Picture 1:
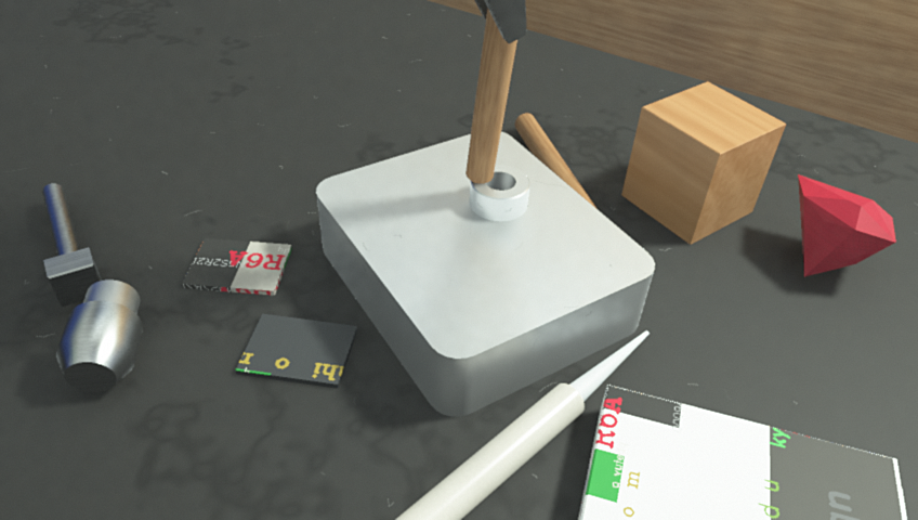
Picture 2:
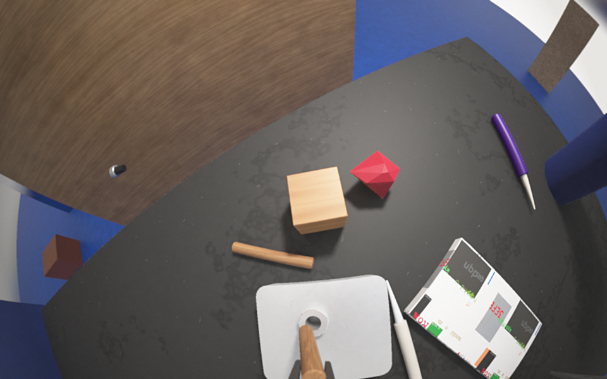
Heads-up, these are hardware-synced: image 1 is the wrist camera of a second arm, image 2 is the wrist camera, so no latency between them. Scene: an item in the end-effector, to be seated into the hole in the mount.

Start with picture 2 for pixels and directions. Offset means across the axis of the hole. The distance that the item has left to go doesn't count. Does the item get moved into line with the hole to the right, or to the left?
right
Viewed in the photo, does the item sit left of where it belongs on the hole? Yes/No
Yes
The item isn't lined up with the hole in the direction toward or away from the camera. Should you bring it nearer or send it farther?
Nearer
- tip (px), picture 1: (479, 175)
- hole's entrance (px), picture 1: (500, 180)
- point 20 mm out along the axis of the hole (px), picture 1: (504, 129)
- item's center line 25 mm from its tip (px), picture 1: (488, 116)
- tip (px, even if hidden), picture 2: (305, 330)
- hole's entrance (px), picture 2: (313, 323)
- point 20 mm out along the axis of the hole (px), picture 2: (310, 331)
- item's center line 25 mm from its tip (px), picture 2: (307, 343)
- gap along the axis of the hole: 0.8 mm
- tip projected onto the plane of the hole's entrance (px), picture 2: (305, 330)
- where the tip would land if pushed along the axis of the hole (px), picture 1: (479, 177)
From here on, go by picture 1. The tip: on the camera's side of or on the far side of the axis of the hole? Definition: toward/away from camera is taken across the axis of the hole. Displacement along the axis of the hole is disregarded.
far side
